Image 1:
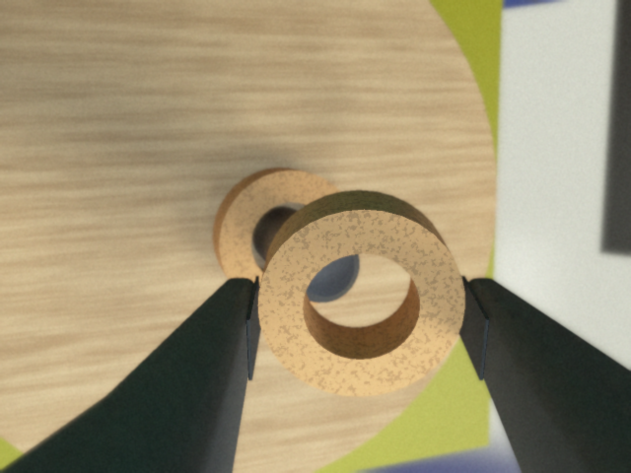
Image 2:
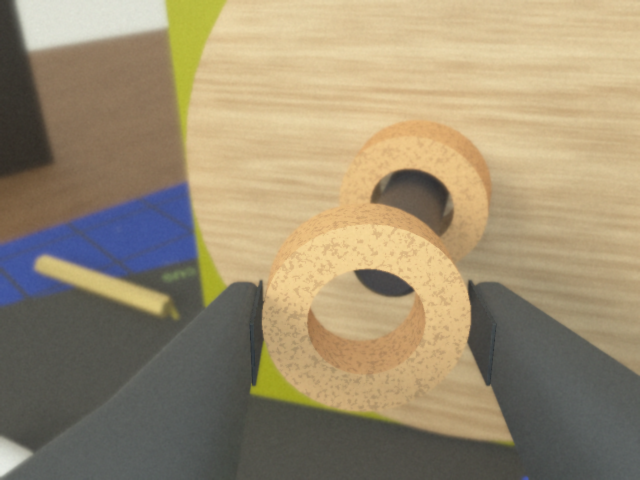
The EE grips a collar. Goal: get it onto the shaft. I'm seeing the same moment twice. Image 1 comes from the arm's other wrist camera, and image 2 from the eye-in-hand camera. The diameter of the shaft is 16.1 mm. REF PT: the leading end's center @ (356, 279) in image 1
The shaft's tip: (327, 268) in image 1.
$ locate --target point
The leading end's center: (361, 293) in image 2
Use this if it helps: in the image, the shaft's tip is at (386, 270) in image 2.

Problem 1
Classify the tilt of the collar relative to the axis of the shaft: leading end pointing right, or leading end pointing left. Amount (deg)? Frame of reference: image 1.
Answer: right, 17 degrees

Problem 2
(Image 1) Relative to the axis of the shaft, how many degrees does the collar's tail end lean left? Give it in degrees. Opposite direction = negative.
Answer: 17

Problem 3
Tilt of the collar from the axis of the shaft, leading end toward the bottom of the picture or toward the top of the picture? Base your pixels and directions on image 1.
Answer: up

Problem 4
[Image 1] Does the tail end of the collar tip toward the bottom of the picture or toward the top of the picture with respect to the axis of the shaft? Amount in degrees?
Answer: down, 9 degrees

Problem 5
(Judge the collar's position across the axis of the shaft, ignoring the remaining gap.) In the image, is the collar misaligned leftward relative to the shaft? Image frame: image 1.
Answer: No

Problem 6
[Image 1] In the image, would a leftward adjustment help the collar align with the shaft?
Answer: Yes
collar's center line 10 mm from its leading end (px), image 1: (360, 301)
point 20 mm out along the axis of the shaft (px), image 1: (361, 293)
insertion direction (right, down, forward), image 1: [-0.29, -0.17, 0.94]
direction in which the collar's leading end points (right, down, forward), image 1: [0.00, -0.34, 0.94]
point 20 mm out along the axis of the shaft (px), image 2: (364, 326)
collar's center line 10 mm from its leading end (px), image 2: (365, 316)
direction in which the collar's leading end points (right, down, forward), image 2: [0.00, -0.34, 0.94]
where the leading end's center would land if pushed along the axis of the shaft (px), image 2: (372, 267)
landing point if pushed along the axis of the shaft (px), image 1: (340, 268)

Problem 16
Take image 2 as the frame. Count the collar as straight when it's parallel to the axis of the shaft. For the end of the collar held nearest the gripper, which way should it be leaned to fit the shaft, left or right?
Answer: left
